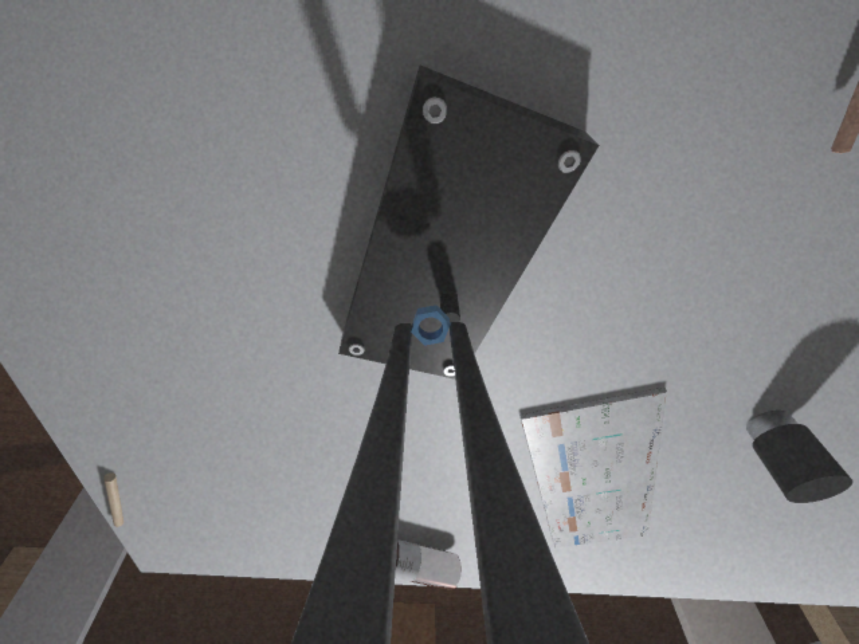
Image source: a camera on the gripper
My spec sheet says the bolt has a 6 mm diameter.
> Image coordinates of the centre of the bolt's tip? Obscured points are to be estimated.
(450, 319)
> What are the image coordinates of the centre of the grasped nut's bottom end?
(430, 321)
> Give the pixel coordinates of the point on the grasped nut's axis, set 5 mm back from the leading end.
(430, 328)
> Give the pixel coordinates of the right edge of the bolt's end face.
(460, 319)
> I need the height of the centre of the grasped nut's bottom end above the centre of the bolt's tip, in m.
0.0025
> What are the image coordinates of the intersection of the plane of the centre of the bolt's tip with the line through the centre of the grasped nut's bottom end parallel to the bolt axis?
(430, 315)
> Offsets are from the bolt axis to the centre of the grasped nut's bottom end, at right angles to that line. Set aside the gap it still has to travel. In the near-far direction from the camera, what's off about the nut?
It's too near the camera.
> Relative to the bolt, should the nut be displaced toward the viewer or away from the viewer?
Away from the viewer
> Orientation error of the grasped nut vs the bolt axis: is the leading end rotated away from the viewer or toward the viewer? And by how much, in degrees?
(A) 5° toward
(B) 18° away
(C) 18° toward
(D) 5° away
B
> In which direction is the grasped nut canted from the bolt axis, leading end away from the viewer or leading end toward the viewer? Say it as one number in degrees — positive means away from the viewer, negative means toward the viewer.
18
